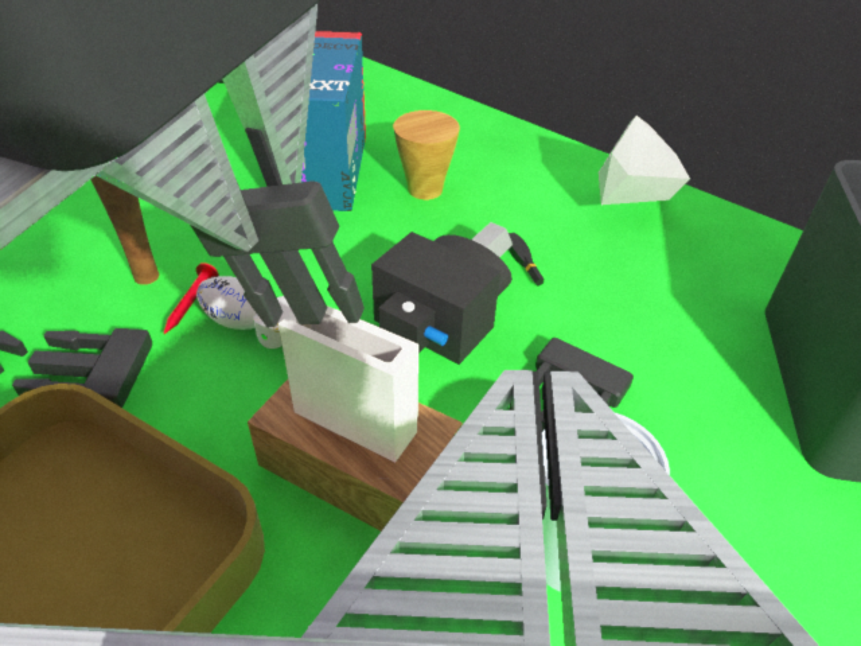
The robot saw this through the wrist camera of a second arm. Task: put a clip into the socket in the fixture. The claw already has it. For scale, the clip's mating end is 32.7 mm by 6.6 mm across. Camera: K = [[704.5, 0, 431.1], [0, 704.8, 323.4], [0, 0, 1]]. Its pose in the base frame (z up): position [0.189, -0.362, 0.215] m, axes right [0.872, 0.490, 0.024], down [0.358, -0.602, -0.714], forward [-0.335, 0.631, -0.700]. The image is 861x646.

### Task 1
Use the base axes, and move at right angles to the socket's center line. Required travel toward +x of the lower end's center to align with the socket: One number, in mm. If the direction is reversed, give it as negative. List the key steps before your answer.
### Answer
Move to the right ≈ 8.9 mm, along [0.77, 0.63, 0.00]
Move further from the camera ≈ 1.1 mm, along [-0.63, 0.77, 0.00]
x: 8.9 × 0.77 + 1.1 × -0.63 = 6.2 mm
=> 6.2

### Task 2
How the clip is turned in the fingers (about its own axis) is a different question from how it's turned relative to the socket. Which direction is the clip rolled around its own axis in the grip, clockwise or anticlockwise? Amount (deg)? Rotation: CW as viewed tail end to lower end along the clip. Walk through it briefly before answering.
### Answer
Across its lower end, its midline runs from (270, 319) to (361, 315)
Square in the fingers, that would run from (277, 309) to (355, 326)
So it's rolled about 17° anticlockwise
=> Anticlockwise, 17°

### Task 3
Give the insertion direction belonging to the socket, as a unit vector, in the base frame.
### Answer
[0.00, 0.00, -1.00]

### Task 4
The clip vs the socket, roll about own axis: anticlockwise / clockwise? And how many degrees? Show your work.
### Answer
Across its lower end, its midline runs from (270, 319) to (361, 315)
Matched to the socket, that would run from (277, 309) to (355, 325)
So it's rolled about 16° anticlockwise
=> Anticlockwise, 16°

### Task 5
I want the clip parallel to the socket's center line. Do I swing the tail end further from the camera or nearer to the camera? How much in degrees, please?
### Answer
Nearer, 4°

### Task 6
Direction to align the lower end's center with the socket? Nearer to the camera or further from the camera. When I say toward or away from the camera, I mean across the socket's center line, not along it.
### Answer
Further

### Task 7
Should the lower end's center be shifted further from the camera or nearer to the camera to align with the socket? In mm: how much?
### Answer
Further, 1.1 mm

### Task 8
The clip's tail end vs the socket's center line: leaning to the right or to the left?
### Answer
Left

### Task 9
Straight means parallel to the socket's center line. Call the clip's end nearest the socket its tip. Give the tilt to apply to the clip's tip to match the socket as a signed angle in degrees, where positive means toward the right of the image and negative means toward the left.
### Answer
-17°

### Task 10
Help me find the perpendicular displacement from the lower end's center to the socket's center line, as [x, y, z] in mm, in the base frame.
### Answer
[6.2, 6.5, 0.0]

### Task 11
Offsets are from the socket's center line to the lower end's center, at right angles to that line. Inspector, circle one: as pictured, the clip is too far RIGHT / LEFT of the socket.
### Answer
Left

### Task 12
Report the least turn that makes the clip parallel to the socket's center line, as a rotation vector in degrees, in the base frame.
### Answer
[-8, 16, 0]

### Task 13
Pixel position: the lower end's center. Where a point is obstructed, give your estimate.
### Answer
(314, 317)

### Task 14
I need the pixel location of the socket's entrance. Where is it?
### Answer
(347, 334)

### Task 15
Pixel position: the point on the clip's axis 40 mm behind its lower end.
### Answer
(251, 201)

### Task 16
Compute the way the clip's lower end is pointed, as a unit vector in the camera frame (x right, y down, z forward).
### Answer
[0.28, 0.70, 0.66]

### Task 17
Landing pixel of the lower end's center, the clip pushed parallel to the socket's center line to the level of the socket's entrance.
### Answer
(317, 340)

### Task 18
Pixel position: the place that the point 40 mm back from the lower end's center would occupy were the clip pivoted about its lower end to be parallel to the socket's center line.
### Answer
(299, 198)

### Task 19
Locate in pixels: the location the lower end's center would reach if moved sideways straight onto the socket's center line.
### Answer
(345, 311)
